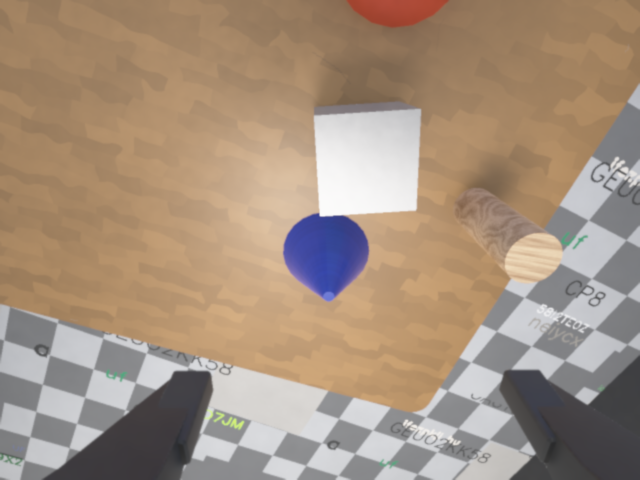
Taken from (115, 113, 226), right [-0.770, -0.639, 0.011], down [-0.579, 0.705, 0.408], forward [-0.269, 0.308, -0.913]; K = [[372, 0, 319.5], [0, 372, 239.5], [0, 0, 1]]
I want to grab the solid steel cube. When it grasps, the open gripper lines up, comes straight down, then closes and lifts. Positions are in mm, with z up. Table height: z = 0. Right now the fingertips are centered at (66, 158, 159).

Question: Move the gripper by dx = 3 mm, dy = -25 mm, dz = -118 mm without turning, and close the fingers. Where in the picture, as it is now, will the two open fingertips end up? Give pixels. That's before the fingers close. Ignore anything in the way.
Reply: (294, 171) and (429, 172)

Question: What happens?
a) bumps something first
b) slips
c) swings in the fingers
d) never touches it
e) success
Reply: e

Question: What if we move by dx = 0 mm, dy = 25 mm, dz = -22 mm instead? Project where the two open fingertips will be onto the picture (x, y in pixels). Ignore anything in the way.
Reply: (186, 374) and (405, 373)

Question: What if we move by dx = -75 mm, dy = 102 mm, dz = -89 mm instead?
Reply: (262, 428) and (377, 428)

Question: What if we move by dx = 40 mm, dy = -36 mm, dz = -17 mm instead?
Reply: (168, 138) and (476, 139)

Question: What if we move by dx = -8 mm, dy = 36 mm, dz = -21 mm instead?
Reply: (188, 408) and (398, 407)
